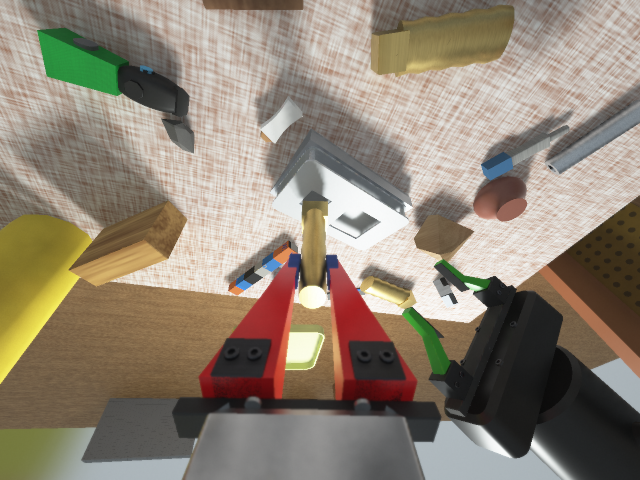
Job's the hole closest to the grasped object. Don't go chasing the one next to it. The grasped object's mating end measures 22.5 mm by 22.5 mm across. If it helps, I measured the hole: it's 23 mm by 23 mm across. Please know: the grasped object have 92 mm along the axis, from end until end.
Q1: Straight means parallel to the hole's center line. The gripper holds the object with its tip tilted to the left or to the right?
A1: The tip is tilted to the left.
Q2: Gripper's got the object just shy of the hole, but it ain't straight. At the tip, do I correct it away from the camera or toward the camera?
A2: Toward
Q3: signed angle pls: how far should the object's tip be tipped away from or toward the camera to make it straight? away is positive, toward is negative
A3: -7°
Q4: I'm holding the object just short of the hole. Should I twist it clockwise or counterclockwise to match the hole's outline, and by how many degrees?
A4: Clockwise, 34 degrees.
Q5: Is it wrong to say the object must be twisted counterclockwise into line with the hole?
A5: Yes
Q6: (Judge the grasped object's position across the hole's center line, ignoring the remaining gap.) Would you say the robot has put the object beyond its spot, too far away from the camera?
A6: No
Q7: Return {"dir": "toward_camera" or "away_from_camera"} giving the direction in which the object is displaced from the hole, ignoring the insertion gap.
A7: {"dir": "toward_camera"}
